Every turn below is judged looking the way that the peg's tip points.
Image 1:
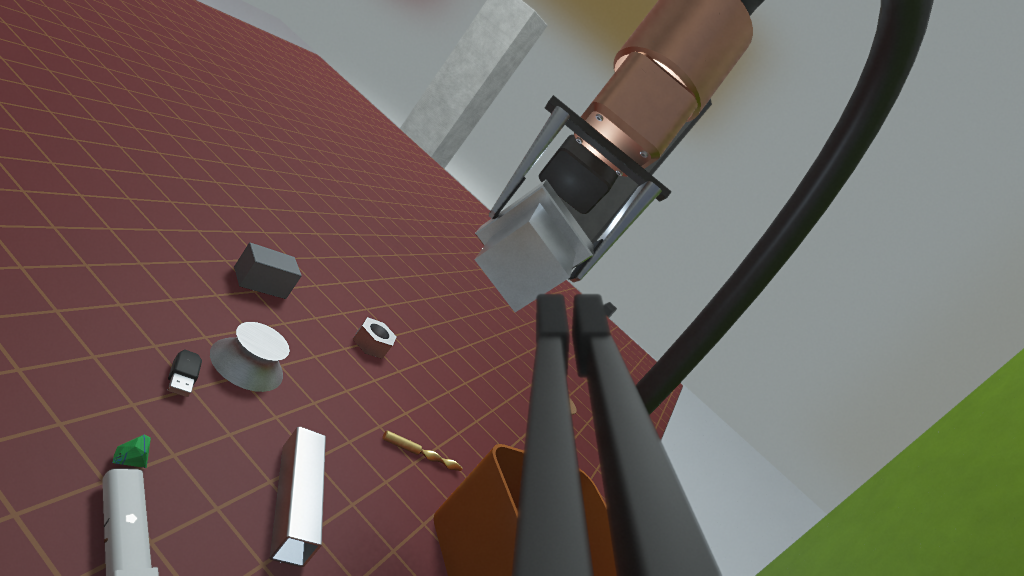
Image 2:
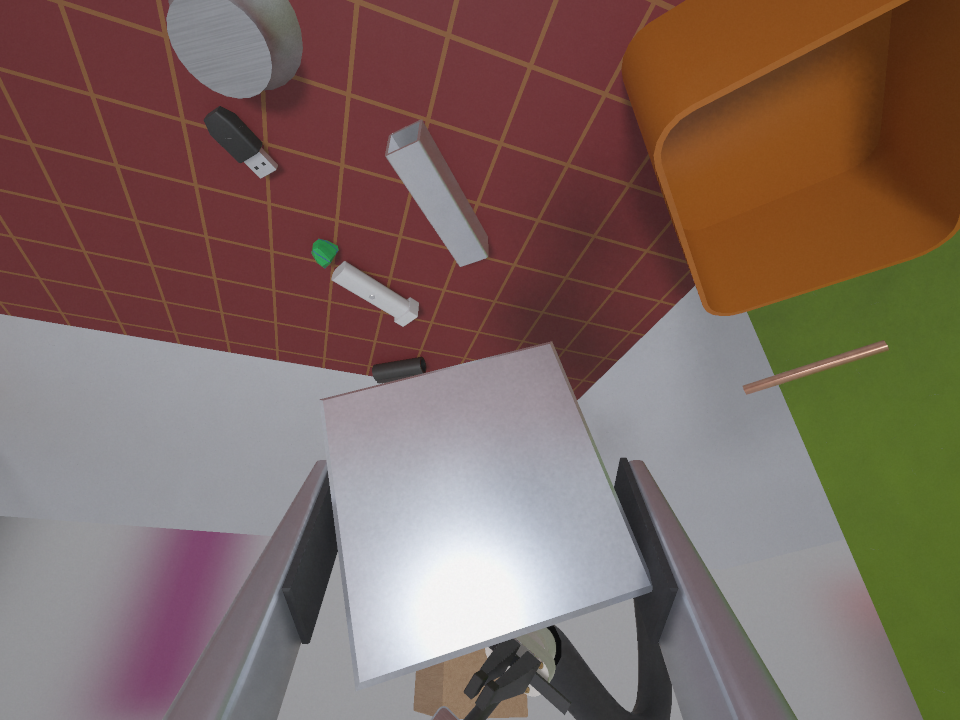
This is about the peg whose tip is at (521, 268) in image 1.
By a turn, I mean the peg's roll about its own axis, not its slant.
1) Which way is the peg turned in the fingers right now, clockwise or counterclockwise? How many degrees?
Counterclockwise, 16°

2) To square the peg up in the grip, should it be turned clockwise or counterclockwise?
Clockwise

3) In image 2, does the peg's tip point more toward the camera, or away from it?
Away
